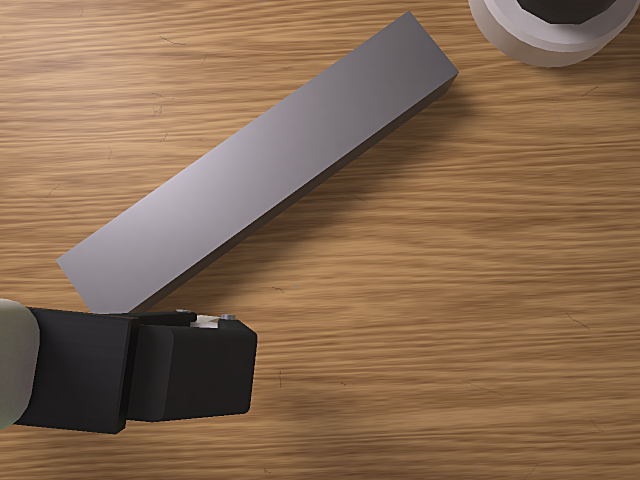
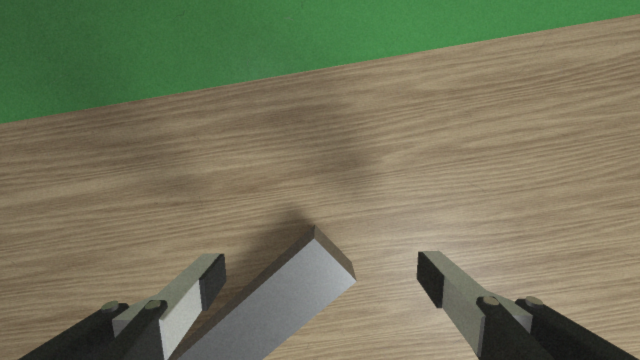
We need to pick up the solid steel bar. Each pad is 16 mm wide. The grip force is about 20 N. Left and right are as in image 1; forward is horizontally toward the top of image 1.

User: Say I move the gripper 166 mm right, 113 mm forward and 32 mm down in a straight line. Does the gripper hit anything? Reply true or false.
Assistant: true
